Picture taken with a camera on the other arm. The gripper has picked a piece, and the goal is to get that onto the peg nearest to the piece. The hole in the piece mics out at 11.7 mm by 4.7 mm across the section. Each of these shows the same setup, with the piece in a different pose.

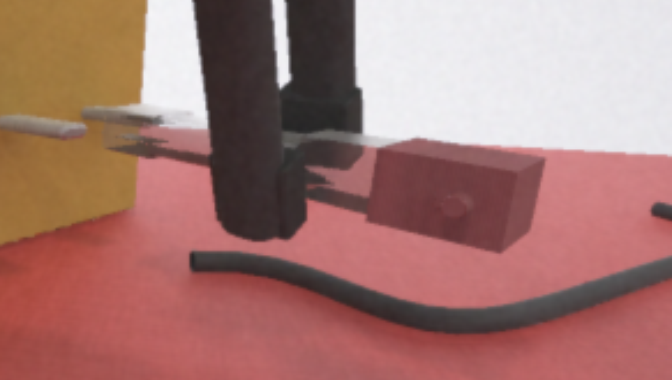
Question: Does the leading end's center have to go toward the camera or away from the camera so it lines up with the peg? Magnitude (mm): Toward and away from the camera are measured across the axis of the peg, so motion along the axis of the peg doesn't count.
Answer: away, 0.8 mm

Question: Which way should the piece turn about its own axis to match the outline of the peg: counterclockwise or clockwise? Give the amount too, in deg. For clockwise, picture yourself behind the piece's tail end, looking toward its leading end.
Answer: 0°

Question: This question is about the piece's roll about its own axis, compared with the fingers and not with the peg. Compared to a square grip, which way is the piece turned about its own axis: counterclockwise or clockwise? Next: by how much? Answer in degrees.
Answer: clockwise, 24°

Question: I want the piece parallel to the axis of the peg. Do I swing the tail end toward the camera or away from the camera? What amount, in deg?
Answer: away, 1°

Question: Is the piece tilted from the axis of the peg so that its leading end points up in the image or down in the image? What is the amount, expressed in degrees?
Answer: up, 2°
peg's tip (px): [75, 132]

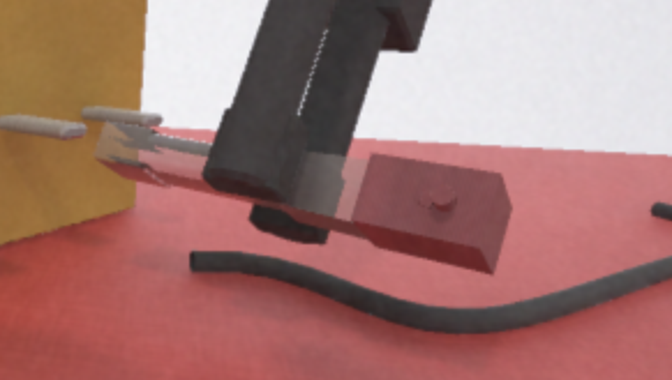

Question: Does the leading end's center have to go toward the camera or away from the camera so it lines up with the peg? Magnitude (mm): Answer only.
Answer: toward, 3.4 mm

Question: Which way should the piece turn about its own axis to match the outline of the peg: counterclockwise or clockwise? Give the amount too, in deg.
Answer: counterclockwise, 27°

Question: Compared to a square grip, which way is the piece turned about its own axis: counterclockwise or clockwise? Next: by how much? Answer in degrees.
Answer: counterclockwise, 3°

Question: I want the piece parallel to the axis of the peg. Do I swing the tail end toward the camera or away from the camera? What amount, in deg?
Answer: toward, 1°

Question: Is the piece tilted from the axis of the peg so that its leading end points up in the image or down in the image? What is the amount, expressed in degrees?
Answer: up, 1°
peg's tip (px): [75, 132]

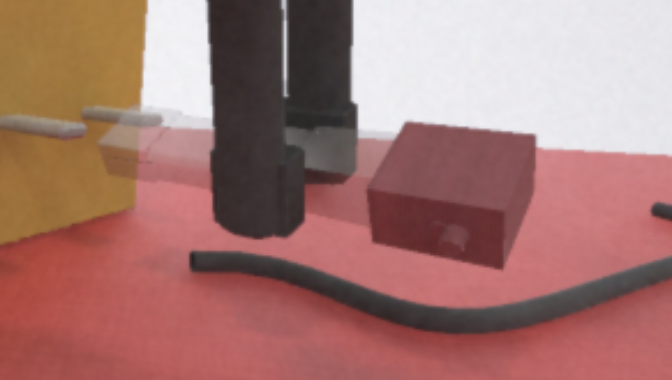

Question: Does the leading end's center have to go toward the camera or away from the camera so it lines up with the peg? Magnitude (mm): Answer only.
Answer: 0.0 mm

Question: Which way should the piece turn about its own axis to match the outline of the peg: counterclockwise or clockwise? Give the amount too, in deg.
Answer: clockwise, 31°

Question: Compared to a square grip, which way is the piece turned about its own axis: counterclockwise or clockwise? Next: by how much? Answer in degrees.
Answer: counterclockwise, 16°

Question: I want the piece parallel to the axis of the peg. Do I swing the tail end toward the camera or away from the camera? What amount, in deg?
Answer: 0°

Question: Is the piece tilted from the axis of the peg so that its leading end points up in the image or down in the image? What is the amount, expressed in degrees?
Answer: 0°
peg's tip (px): [75, 132]

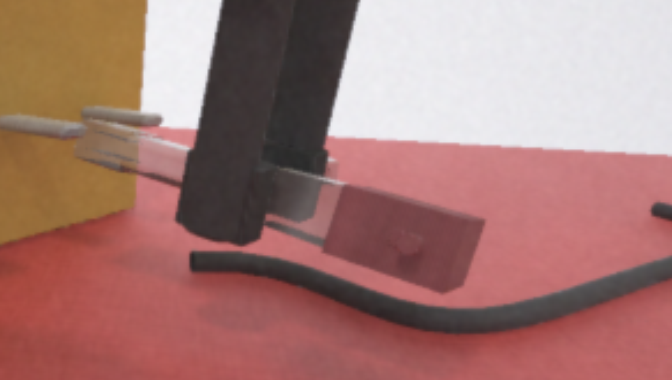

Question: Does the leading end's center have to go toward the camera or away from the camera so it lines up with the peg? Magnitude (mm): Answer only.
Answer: away, 1.2 mm

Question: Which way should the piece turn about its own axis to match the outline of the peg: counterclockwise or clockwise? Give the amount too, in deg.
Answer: counterclockwise, 11°

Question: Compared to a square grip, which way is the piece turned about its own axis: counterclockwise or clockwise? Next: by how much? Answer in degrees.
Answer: clockwise, 11°

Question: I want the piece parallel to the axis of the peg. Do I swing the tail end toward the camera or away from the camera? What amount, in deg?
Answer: toward, 3°

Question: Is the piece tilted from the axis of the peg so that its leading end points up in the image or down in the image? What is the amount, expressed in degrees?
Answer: up, 7°
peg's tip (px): [75, 132]

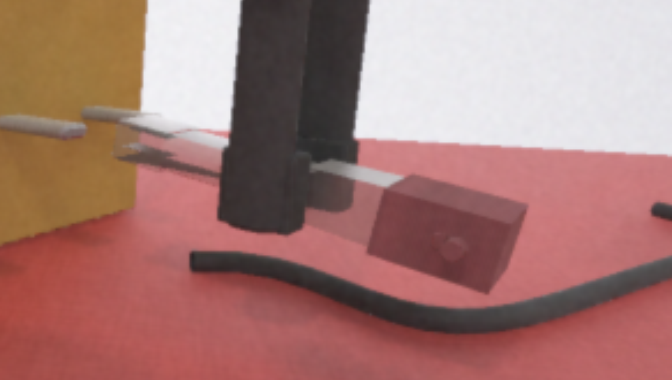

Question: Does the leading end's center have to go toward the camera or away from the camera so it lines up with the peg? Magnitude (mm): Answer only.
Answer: toward, 7.1 mm

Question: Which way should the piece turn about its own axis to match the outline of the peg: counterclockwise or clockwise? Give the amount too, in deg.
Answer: 0°

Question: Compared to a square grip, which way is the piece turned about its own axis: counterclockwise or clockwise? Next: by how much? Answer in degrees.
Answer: 0°

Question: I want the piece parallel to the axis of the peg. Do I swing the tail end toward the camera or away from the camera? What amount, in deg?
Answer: toward, 4°

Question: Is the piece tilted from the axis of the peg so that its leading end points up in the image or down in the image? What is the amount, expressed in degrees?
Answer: up, 7°
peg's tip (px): [75, 132]

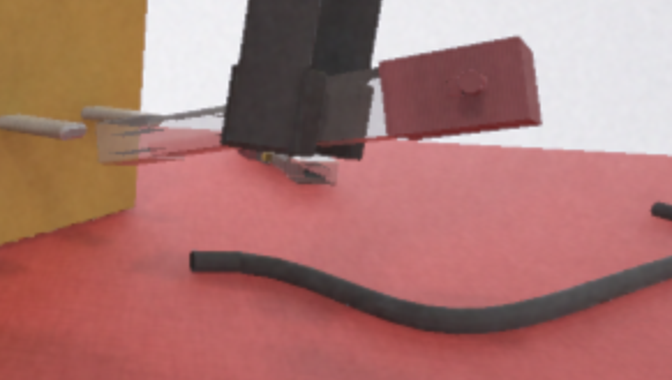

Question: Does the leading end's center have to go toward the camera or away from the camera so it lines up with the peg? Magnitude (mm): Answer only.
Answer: away, 3.3 mm

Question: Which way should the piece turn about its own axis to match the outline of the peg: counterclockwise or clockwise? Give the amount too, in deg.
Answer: counterclockwise, 8°

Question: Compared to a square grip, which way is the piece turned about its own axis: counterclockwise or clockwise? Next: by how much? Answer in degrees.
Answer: 0°

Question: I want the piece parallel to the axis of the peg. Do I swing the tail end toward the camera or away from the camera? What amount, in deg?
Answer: toward, 2°

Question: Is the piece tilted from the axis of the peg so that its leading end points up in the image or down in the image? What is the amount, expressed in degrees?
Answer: down, 15°
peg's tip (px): [75, 132]

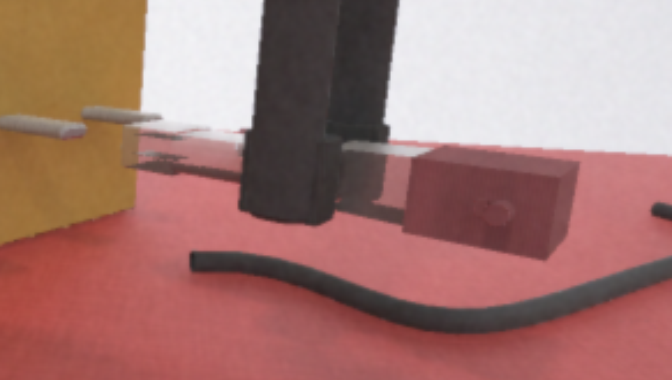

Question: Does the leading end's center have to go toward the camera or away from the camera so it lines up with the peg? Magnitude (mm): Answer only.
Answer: 0.0 mm

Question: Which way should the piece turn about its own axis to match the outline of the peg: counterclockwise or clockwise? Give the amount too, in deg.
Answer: 0°

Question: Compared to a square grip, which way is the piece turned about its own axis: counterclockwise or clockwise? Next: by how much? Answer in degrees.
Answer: 0°

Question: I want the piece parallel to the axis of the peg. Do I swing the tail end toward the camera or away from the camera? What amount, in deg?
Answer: 0°

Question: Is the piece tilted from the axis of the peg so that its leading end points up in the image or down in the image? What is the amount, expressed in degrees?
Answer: 0°
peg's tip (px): [75, 132]

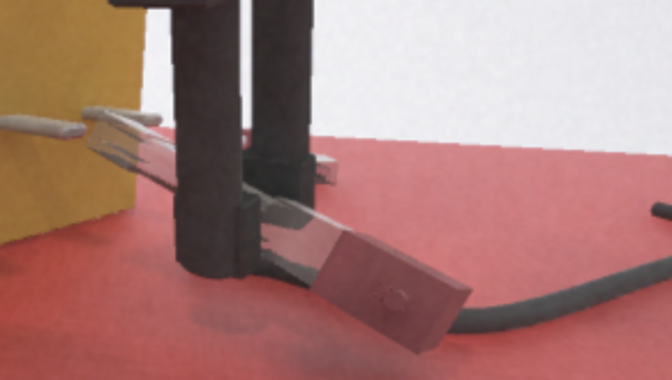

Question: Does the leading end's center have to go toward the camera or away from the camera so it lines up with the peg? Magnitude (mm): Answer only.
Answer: toward, 2.0 mm

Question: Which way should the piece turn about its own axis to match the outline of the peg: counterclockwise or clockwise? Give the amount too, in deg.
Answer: counterclockwise, 15°

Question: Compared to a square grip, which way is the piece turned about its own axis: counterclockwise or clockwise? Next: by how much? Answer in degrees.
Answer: clockwise, 26°

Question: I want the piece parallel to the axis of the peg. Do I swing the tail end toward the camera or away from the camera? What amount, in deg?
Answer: toward, 2°

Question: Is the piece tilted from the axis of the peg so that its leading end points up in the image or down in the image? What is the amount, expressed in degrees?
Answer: up, 17°
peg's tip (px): [75, 132]
